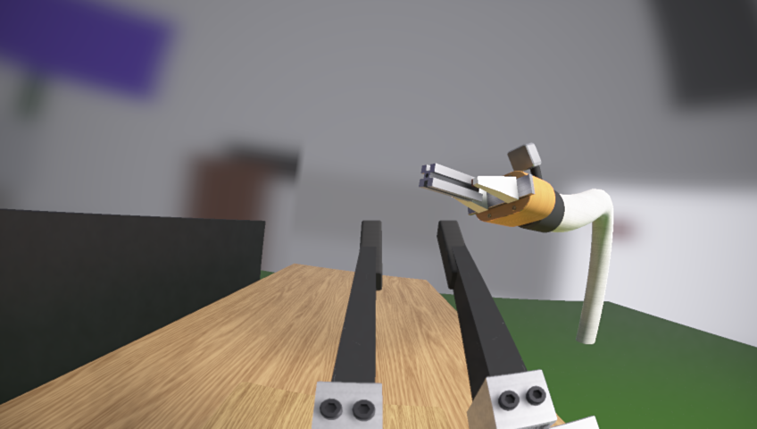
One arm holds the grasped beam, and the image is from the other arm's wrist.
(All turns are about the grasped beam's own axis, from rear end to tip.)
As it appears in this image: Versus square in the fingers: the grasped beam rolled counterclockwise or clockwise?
Clockwise
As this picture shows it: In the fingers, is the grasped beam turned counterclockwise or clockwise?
Clockwise
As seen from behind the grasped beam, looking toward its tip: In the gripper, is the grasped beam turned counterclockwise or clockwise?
Counterclockwise
